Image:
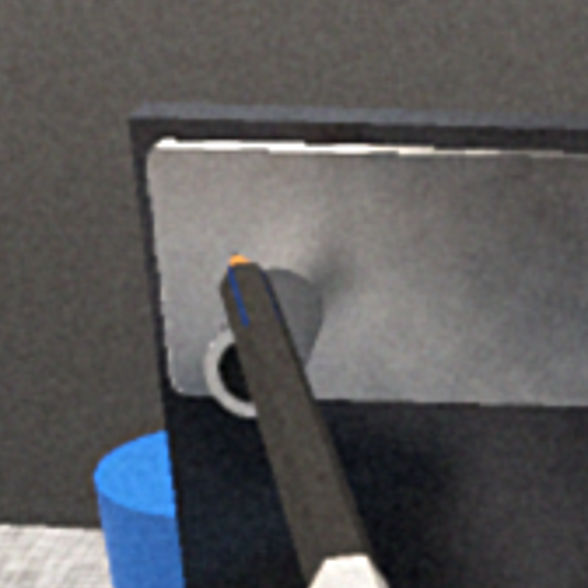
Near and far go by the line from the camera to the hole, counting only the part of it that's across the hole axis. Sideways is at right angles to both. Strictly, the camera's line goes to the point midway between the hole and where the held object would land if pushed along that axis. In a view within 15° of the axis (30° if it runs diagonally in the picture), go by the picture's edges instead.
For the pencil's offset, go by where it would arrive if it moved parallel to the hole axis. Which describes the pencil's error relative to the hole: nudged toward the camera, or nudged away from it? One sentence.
It's nudged toward the camera.
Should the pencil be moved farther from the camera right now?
Yes
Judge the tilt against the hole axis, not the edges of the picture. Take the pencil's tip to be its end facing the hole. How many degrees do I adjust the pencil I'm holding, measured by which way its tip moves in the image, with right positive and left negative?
15.5°
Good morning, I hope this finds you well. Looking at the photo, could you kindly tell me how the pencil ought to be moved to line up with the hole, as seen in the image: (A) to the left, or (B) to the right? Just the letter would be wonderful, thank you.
B
